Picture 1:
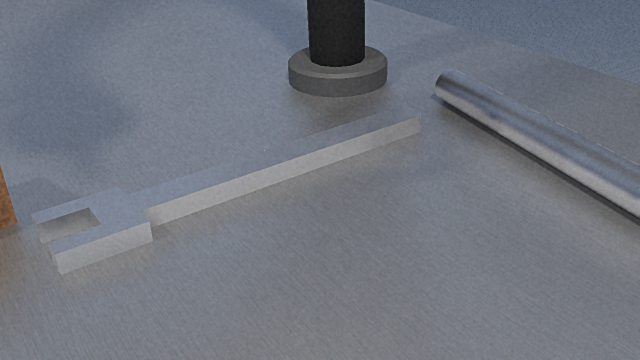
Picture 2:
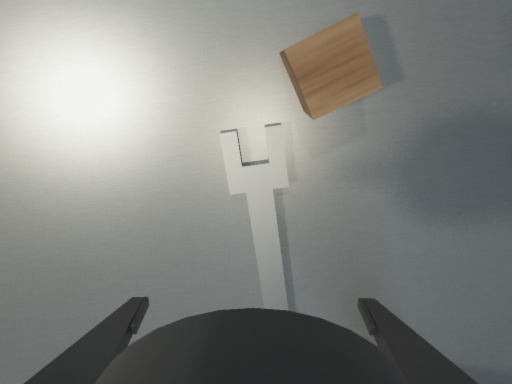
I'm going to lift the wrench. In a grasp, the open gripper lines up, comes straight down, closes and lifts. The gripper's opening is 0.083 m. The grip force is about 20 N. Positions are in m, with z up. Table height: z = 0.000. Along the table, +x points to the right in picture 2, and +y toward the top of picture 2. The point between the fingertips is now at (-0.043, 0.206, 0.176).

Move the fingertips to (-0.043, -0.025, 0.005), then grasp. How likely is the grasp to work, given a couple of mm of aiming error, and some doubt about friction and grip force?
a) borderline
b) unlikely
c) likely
b

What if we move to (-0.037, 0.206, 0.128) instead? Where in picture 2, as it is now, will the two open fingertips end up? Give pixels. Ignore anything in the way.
(185, 243) and (342, 244)

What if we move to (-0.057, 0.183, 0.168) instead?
(127, 332) and (314, 333)

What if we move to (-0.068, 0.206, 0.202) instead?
(49, 352) and (304, 354)

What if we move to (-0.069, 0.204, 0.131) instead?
(124, 250) and (282, 251)
